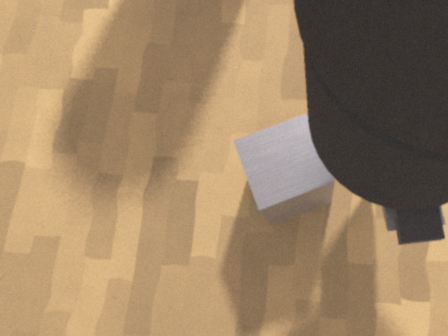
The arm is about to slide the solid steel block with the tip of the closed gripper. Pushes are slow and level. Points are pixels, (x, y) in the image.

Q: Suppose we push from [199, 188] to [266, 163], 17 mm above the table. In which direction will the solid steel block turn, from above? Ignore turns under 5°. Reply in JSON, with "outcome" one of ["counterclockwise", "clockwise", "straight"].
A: {"outcome": "clockwise"}
